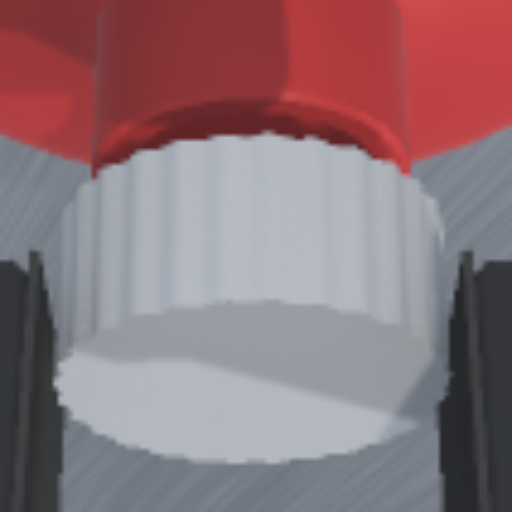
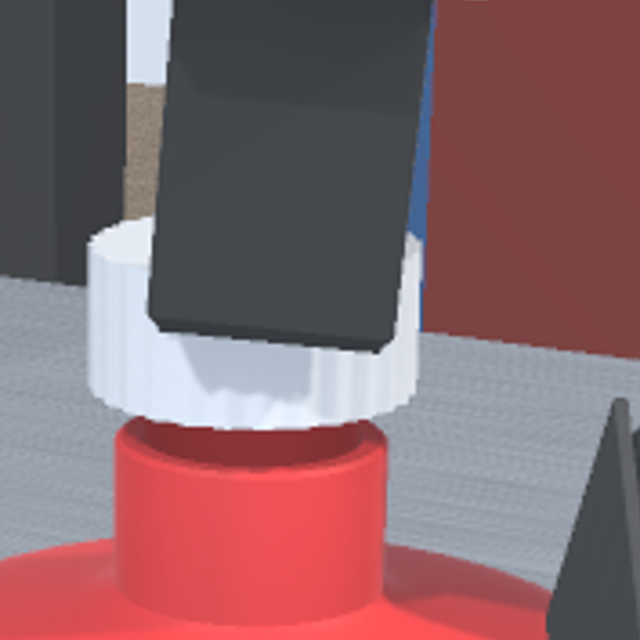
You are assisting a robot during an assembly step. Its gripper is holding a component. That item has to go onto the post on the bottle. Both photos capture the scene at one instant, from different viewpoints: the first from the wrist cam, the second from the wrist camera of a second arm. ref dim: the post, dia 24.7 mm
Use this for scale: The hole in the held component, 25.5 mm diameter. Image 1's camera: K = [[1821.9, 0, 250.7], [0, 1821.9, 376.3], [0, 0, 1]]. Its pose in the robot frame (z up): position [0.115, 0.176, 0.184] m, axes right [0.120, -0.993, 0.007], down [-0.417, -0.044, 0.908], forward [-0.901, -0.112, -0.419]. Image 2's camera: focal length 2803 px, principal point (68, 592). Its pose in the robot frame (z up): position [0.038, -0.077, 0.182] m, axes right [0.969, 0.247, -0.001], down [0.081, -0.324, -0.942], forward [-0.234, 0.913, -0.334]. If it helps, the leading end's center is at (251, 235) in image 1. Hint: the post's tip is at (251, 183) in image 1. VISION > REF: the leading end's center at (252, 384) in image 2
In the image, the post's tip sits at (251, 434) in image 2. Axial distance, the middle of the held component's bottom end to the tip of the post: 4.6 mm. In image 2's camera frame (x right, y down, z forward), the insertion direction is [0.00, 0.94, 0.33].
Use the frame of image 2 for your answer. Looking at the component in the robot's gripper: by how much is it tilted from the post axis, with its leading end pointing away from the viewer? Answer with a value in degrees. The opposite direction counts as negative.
0
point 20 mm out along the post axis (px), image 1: (253, 421)
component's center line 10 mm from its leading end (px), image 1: (252, 354)
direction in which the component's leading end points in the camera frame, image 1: [-0.01, -0.91, 0.41]
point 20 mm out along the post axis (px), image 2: (256, 214)
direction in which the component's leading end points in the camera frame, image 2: [0.01, 0.94, 0.33]
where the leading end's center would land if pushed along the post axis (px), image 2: (251, 434)
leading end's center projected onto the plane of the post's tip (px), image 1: (250, 184)
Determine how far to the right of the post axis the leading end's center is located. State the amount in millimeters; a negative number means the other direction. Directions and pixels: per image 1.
0.0
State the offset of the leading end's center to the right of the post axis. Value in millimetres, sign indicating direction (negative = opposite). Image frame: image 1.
0.0
